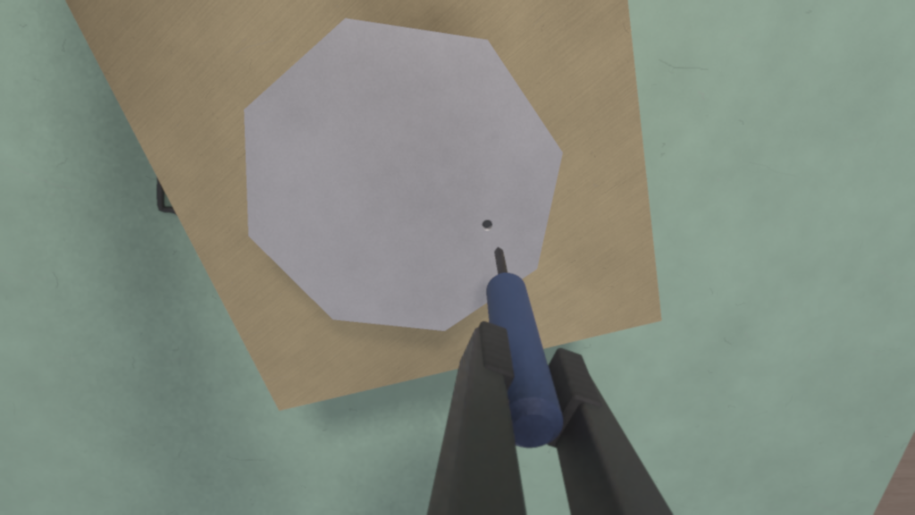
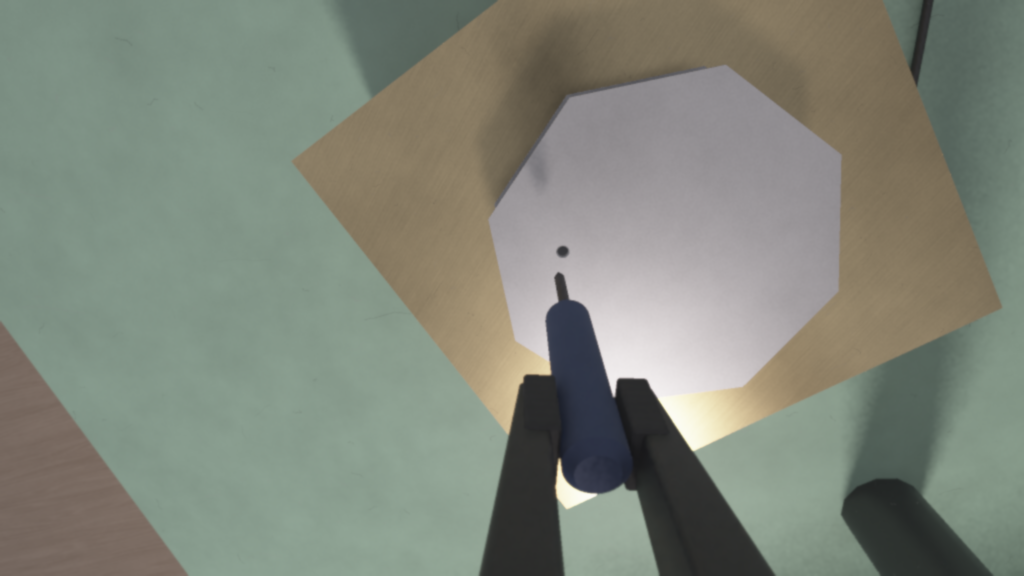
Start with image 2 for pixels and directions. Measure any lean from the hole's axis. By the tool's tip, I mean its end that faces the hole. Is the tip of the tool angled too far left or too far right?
Too far left

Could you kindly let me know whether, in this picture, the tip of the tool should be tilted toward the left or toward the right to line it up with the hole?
The tip should be tilted toward the right.

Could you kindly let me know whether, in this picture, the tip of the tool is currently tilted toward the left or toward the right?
The tip is tilted toward the left.

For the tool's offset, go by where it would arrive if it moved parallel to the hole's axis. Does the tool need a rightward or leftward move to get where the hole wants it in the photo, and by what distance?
Rightward, 2 mm

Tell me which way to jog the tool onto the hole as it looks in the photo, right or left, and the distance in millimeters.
Right, 2 millimeters

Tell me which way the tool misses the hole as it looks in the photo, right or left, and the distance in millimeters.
Left, 2 millimeters
